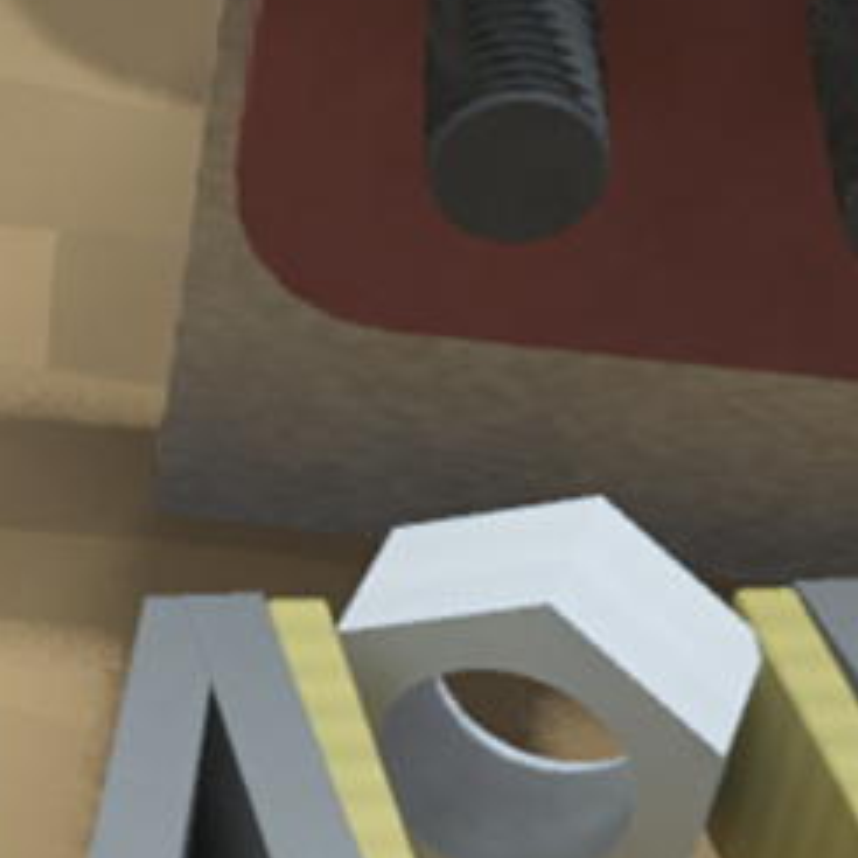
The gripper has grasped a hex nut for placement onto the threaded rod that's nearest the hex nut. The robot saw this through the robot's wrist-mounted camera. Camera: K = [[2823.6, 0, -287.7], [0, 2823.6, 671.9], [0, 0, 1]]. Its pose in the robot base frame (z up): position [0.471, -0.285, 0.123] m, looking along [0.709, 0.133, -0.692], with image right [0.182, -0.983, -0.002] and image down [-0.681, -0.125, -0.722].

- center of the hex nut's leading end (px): (555,663)
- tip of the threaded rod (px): (517,172)
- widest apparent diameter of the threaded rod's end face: 184 px
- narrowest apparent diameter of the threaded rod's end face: 148 px
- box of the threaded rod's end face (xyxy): [426, 95, 609, 245]
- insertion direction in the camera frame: [0.18, -0.68, 0.71]
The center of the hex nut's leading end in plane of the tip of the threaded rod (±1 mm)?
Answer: no
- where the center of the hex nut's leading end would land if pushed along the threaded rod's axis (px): (533,156)
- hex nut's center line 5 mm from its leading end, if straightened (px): (559,763)
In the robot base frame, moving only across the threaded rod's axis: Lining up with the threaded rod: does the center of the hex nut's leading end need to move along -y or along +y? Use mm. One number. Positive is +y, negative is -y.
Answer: +1
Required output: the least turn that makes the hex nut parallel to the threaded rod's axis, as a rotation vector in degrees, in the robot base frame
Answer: [0, -4, 17]
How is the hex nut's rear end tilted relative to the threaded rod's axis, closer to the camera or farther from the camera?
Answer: closer
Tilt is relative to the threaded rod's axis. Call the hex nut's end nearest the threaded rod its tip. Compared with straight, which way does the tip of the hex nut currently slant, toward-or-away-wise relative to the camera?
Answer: Away from the camera
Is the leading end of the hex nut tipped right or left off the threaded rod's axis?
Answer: right
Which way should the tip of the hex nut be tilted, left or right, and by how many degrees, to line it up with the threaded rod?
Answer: Left, 16 degrees
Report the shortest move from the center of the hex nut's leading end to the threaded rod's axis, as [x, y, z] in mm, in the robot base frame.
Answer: [0.0, 0.5, -0.9]
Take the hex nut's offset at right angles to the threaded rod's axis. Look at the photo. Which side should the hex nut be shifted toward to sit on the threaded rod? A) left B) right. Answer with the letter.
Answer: A
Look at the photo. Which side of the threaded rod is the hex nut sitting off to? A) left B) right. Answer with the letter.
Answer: B
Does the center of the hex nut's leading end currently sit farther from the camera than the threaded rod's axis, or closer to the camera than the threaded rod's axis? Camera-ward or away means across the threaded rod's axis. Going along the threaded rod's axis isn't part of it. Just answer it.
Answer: closer
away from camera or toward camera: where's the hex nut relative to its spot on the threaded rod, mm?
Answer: toward camera, 1 mm
